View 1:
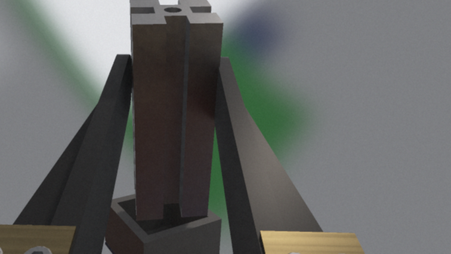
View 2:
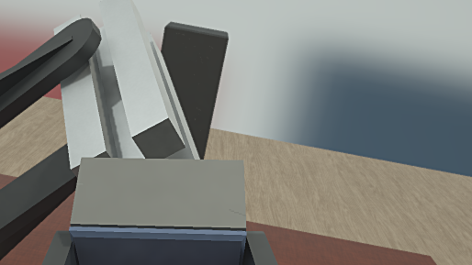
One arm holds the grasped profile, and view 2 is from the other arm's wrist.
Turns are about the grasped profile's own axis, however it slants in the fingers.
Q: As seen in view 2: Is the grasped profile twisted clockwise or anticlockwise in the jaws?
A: Clockwise
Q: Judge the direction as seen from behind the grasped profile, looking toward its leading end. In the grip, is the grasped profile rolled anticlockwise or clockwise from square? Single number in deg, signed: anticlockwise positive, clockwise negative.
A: +8
